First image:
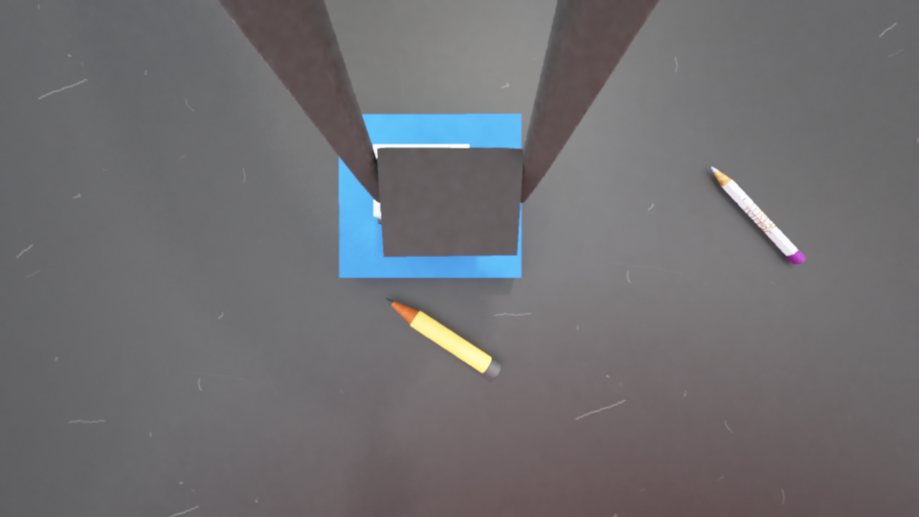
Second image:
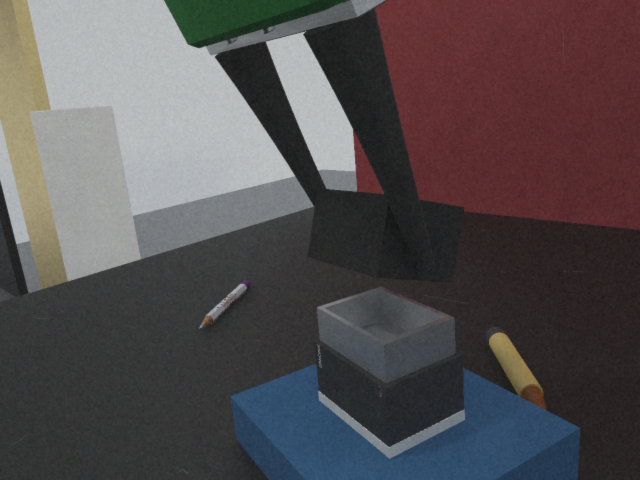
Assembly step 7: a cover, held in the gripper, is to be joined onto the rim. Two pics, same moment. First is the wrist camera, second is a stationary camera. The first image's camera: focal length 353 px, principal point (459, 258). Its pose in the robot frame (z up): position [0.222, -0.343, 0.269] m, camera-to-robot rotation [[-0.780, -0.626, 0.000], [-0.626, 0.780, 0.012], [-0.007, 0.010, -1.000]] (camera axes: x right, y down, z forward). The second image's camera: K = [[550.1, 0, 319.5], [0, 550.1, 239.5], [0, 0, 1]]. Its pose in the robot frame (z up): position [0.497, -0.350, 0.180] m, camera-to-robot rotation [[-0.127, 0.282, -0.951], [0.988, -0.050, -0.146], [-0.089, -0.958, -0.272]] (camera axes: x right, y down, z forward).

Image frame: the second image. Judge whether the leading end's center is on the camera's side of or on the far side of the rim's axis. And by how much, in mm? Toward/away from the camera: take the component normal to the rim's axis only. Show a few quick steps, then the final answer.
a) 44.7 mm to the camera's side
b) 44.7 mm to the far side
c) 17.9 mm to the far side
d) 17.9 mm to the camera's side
The second image: leading end at (376, 269), rim at (382, 312)
The first image: leading end at (448, 193), rim at (421, 180)
Let g be the gap along the axis, d the offset away from the second image's camera, and s the offset to the right in the second image
s ≈ -1.3 mm
In the second image it looks 20.5 mm out along the axis: 0.92 g + 0.4 d = 20.5
In the first image it looks -11.9 mm out along the axis: 0.23 g - 0.88 d - 0.42 s = -11.9
Solving: g = 14.5 mm, d = 17.9 mm
Answer: c
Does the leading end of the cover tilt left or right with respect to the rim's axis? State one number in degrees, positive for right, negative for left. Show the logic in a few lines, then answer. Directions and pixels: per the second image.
Leading end at (376, 269)
30 mm back along its center line: (385, 207)
If it were straight, that would be at (372, 208)
The difference has a component of 13.3 px right
At about 2.14 px/mm, that's 13.3 / 2.14 = 6.2 mm
Its tail end leans asin(6.2 / 30) = 12° that way, so its leading end points left
Answer: -12
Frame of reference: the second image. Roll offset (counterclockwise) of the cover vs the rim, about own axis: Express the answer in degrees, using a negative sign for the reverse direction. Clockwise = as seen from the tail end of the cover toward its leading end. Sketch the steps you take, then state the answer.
Across its leading end, its midline runs from (338, 266) to (411, 271)
Matched to the rim, that would run from (338, 266) to (411, 271)
So it's rolled about 0°
Answer: 0
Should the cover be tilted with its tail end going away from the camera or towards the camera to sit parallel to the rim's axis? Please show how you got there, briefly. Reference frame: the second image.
If it were straight, the cover would be seen about 71° from end-on
It's seen about 85° from end-on
Its tail end leans 85 - 71 = 14° away from the camera, so its leading end points towards the camera
Answer: towards
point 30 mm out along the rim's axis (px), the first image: (413, 166)
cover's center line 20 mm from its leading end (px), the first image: (449, 199)
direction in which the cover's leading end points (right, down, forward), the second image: [-0.14, 0.99, 0.06]
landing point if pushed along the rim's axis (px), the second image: (378, 297)
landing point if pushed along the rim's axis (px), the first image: (449, 197)
